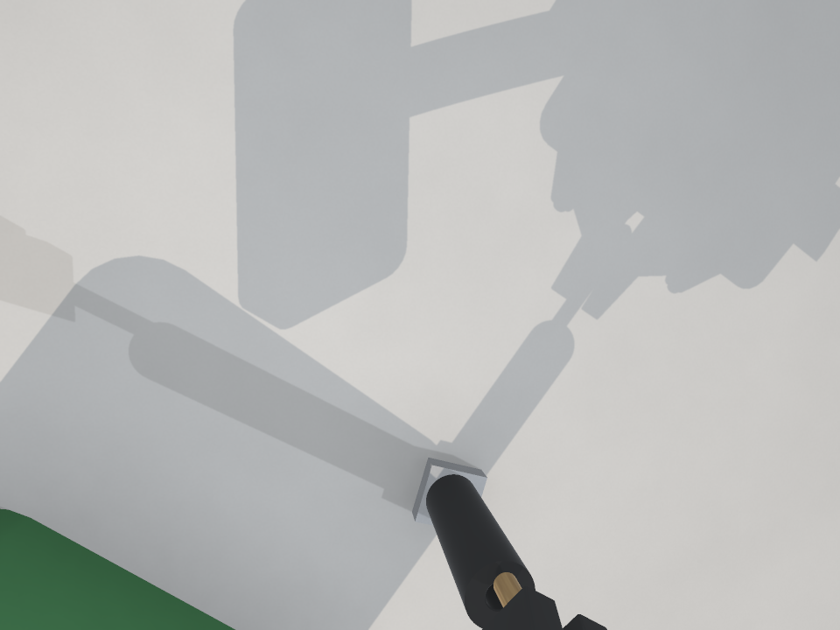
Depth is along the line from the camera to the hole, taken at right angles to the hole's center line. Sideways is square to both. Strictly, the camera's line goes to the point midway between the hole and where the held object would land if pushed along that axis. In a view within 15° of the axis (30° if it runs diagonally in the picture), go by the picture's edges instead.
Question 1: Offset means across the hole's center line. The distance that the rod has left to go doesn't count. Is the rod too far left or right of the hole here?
right
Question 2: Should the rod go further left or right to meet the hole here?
left
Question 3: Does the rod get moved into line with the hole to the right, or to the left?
left
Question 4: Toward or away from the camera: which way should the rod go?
Away from the camera
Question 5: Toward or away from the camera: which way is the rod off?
Toward the camera
